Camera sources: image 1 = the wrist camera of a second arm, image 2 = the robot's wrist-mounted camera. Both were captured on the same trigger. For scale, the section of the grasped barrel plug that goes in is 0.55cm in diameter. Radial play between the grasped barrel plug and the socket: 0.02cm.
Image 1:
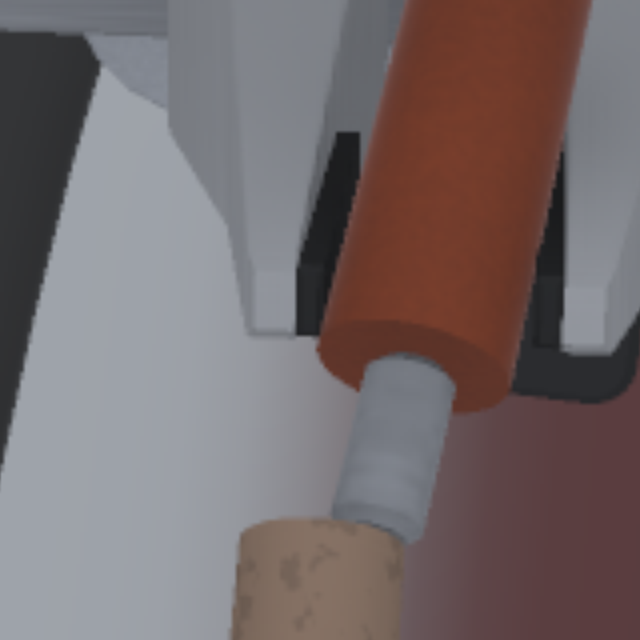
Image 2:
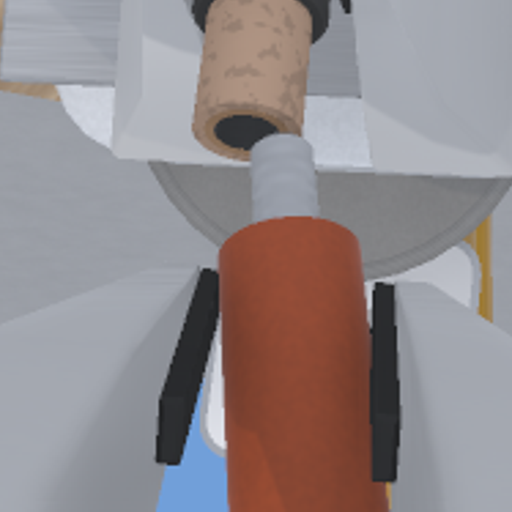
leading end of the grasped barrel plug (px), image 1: (373, 536)
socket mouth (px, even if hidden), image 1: (322, 545)
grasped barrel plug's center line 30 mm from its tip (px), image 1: (475, 104)
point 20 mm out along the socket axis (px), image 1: (346, 235)
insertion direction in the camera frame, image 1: [-0.07, 0.89, -0.44]
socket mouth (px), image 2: (247, 132)
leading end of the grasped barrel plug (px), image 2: (280, 145)
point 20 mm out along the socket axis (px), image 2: (222, 349)
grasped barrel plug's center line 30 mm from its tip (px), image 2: (306, 478)
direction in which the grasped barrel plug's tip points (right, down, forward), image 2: [-0.08, -0.71, 0.70]
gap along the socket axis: 0.5 mm
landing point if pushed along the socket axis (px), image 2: (281, 140)
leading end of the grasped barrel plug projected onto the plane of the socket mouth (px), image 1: (373, 543)
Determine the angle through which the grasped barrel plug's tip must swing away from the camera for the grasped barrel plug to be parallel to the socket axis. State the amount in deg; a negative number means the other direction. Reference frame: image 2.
-3.8
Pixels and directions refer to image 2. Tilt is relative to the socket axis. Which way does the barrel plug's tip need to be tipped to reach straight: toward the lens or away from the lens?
Toward the lens, by 3.8°.
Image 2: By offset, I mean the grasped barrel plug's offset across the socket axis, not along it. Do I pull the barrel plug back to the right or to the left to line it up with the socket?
left
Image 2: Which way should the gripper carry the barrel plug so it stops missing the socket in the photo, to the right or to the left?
It should carry it to the left.
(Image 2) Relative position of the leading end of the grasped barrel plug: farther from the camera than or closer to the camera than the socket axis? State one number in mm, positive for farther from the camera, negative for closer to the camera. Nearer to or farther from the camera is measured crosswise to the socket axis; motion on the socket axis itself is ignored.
0.7
